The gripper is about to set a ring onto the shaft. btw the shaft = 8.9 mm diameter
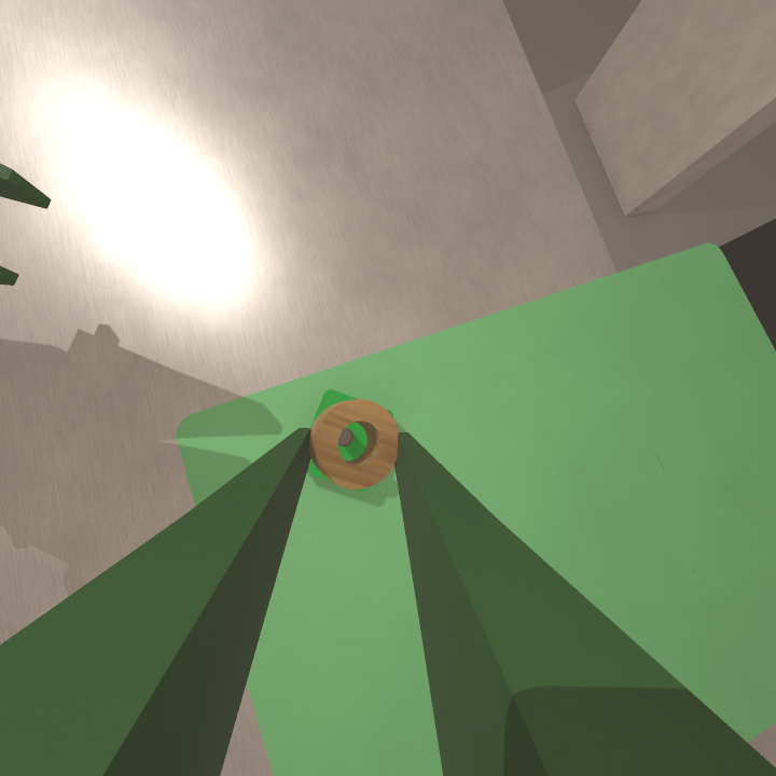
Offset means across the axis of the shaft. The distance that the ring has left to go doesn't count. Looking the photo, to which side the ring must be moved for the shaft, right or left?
Left
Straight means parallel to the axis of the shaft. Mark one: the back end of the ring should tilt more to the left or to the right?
left
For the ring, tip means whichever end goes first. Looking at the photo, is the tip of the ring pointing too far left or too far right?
It's pointing too far left.
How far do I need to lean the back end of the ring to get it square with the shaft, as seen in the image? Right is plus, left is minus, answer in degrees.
-17.9°
